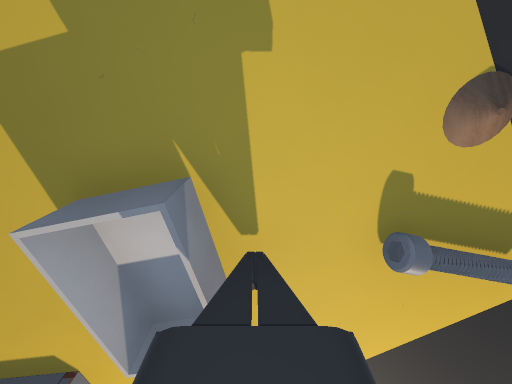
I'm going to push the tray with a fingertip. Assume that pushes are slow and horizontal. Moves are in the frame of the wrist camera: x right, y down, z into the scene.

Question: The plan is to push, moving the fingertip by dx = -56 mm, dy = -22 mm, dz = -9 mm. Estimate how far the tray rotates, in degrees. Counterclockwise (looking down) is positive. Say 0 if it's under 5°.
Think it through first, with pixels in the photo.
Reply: The push goes from [255, 254] to [184, 230].
In the photo, it goes mostly left.
The center of mass is at [160, 277]. Projected to the push's height, it's at [164, 270].
The push's line passes above the center of mass.
Pushing left, above the center of mass, turns it counterclockwise.
Answer: 24
